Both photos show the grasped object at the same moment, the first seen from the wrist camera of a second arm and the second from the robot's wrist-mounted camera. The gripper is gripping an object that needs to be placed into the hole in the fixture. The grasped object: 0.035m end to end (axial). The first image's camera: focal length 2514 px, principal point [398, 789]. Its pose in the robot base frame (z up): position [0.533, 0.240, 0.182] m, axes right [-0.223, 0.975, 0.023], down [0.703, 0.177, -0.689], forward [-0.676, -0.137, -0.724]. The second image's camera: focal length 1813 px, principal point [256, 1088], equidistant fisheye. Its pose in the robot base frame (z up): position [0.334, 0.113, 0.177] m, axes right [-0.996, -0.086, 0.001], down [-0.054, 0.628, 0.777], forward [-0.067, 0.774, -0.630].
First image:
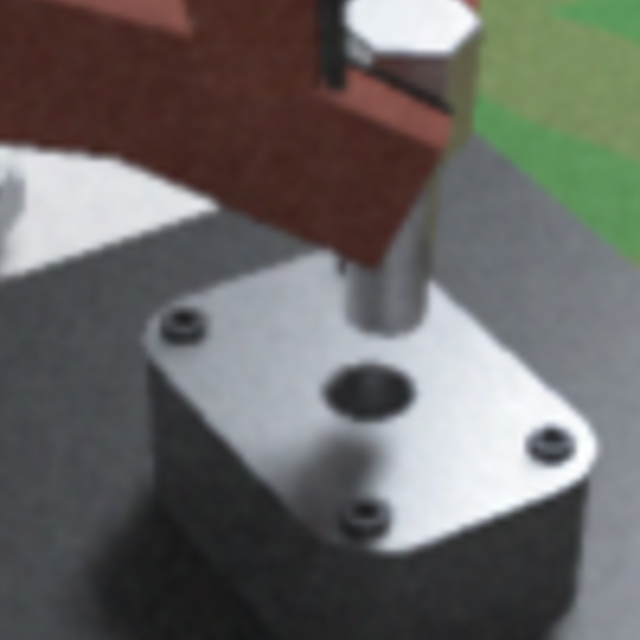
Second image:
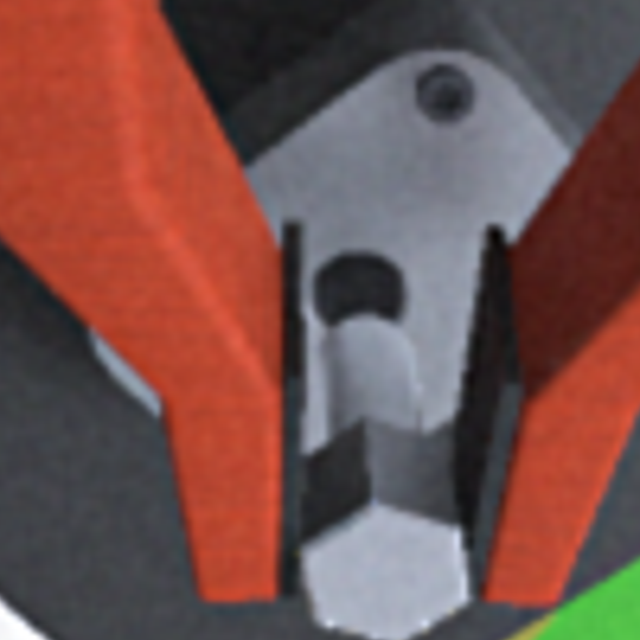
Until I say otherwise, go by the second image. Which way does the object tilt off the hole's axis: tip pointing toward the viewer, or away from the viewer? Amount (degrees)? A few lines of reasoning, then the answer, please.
If it were straight, the object would be seen about 28° from end-on
It's seen about 31° from end-on
Its rear end leans 31 - 28 = 3° away from the viewer, so its tip points toward the viewer
So: Toward, 3 deg
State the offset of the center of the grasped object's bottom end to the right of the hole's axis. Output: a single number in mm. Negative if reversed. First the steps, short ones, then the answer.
Tip at [364, 358], hole at [357, 296]
Gap along the axis ≈ 10.5 mm
Pushed straight in, it lands at [359, 309]
Its miss has a component of 1.1 px to the right
Scale that way ≈ 10.22 px/mm
Offset = 1.1 / 10.22 = 0.1 mm
So: 0.1
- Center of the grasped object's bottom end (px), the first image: [384, 312]
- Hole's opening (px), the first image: [369, 392]
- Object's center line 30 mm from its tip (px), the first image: [405, 59]
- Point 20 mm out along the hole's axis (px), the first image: [372, 236]
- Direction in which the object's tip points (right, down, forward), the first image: [-0.07, 0.68, 0.73]
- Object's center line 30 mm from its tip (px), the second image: [382, 546]
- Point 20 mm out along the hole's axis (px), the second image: [367, 393]
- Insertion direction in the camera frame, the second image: [0.00, -0.78, 0.63]
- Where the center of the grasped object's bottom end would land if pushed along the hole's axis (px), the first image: [382, 391]
